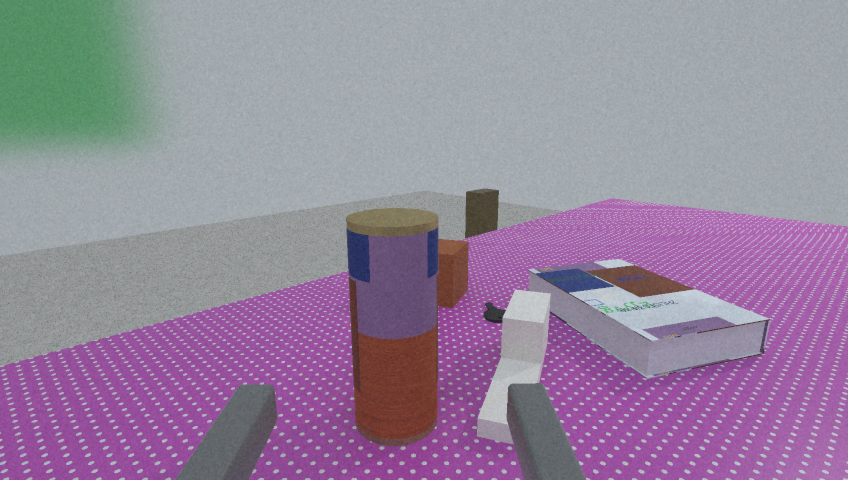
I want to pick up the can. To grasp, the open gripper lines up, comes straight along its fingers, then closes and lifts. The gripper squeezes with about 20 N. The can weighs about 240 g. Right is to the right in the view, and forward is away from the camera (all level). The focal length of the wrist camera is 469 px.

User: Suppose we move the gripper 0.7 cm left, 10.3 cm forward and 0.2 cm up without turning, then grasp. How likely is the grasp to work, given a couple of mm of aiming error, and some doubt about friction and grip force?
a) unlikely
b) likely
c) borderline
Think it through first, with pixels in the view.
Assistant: Open fingertips: [322, 283] and [459, 282]
Their height above the table: 10.5 cm
Way in: clear.
Between the pads: nothing. They close 0.6 cm short of it.
Answer: a

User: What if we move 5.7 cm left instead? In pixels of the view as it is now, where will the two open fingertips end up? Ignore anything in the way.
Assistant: [95, 403] and [324, 402]

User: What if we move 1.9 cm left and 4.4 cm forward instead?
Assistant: [262, 338] and [440, 337]
